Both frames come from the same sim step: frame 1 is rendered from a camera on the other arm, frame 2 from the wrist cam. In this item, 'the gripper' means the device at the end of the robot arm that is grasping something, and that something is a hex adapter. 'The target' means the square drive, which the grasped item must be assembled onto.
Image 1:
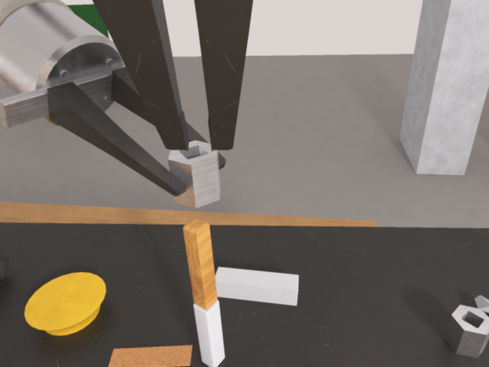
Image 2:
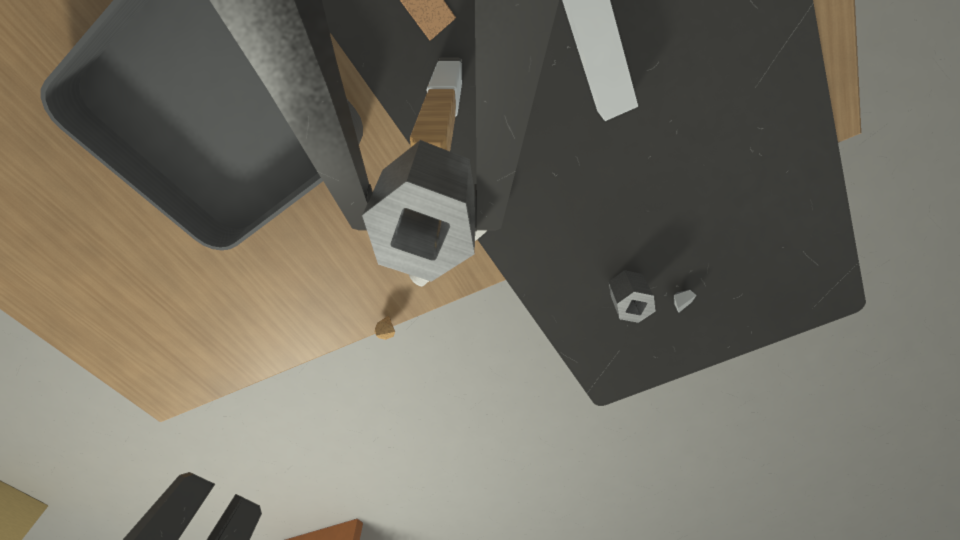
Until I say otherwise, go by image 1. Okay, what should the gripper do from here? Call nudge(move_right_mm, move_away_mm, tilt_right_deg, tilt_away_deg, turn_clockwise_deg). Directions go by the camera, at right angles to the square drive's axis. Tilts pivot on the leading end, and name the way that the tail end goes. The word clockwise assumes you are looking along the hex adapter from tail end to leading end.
nudge(-3.6, 0.1, -1, 2, -22)
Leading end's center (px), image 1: (197, 193)
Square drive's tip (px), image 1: (195, 223)
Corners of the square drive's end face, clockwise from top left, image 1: (184, 225), (195, 217), (207, 222), (196, 230)
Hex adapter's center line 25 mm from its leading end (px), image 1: (194, 157)
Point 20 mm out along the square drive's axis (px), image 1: (192, 197)
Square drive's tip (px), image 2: (428, 154)
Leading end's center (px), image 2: (430, 187)
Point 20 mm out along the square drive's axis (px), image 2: (422, 177)
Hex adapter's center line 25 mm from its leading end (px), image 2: (421, 228)
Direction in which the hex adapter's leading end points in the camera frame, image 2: [0.01, -0.59, 0.81]
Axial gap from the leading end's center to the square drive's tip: 0.0218 m
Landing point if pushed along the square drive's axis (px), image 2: (436, 161)
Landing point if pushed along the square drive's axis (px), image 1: (201, 223)
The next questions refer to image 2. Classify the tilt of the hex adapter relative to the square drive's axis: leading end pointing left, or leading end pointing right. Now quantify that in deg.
0 degrees
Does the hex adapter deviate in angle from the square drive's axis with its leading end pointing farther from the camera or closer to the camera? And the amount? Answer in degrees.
Closer, 2 degrees
